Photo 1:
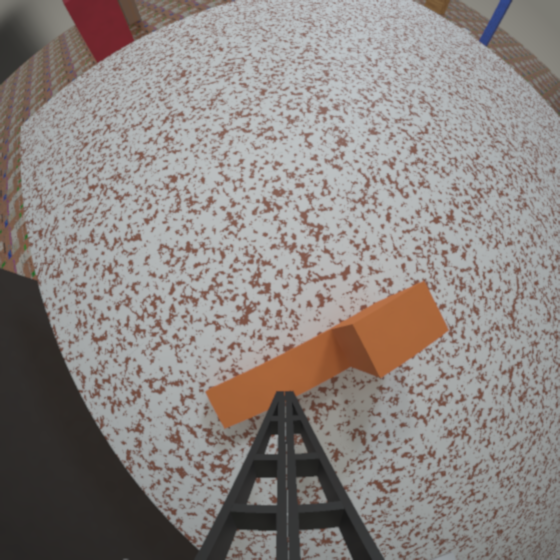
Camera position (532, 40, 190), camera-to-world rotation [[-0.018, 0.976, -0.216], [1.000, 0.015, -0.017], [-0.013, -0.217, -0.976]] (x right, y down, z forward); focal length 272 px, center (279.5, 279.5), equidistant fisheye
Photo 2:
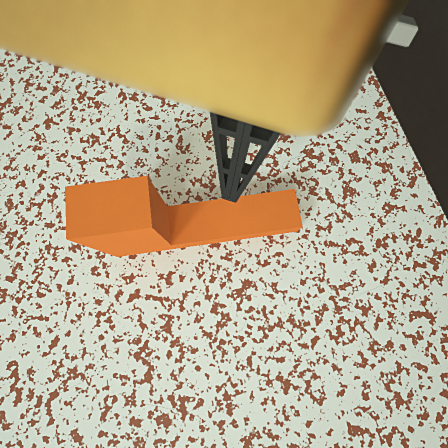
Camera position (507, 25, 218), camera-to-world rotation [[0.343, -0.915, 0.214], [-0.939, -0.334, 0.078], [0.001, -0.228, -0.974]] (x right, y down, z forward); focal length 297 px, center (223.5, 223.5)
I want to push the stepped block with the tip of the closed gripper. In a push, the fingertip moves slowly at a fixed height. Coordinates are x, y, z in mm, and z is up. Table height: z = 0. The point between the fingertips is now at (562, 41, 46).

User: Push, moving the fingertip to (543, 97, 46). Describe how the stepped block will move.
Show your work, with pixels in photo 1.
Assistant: The push goes from (284, 395) to (387, 358).
In photo 1, it goes mostly right.
The center of mass is at (343, 349). Projected to the push's height, it's at (351, 350).
The push's line passes below the center of mass.
Pushing right, below the center of mass, turns it counterclockwise.
Answer: It slides, and turns counterclockwise by about 15° (seen from above).

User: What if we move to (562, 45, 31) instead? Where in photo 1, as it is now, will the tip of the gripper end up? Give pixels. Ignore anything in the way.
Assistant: (292, 390)

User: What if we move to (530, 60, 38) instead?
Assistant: (320, 335)
